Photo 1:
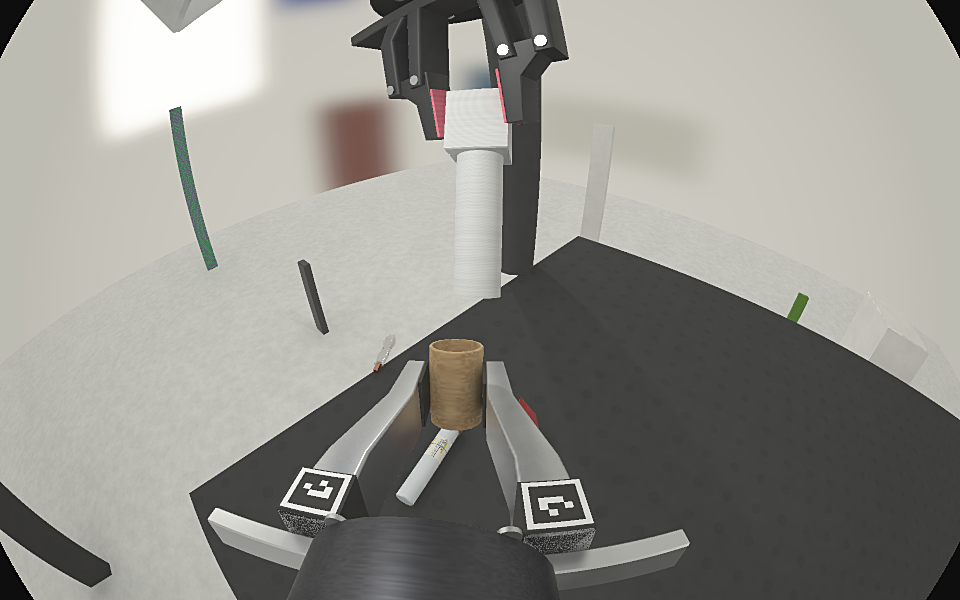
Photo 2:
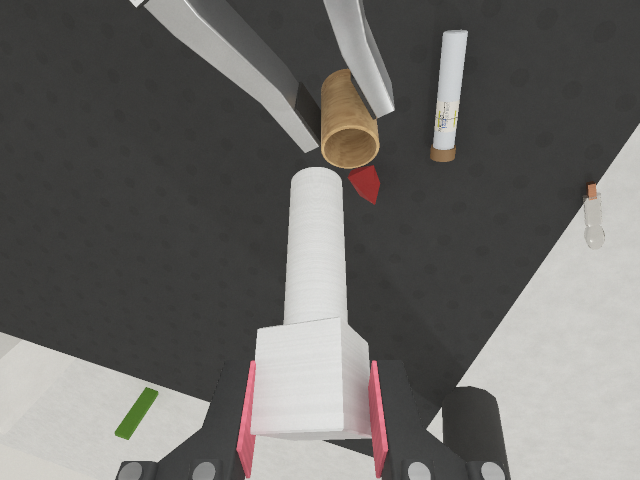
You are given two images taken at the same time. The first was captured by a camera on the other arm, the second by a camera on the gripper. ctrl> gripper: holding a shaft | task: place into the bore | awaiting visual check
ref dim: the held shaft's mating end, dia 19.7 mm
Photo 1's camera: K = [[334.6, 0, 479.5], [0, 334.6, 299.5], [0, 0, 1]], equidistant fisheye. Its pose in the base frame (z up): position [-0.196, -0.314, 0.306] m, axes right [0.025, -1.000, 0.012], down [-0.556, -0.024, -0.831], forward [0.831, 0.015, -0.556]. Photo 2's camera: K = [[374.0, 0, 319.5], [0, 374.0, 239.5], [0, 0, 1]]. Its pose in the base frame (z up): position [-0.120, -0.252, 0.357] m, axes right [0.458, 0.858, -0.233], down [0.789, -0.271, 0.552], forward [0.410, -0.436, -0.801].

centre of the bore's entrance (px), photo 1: [456, 345]
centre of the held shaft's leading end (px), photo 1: [477, 295]
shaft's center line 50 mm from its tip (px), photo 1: [479, 177]
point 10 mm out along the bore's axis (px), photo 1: [456, 324]
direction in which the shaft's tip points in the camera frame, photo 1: [-0.02, 0.99, 0.12]
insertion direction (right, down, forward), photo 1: [-0.02, 0.99, 0.12]
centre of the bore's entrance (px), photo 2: [350, 148]
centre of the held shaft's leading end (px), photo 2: [316, 184]
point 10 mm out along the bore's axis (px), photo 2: [351, 166]
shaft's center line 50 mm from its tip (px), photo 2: [315, 306]
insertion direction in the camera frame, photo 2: [0.00, -0.85, 0.53]
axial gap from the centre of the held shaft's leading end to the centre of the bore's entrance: 24.8 mm
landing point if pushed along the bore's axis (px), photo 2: [316, 139]
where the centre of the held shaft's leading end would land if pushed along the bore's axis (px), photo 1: [475, 353]

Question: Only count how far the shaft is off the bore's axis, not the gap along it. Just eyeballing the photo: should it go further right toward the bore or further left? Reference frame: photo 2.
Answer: It should go further right.

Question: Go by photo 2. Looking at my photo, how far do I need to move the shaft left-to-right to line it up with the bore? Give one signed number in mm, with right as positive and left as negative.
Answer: +14.1 mm

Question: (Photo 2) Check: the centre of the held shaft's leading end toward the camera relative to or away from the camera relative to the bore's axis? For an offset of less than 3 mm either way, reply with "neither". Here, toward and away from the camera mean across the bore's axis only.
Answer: toward

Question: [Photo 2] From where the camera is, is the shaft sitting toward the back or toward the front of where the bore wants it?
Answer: front
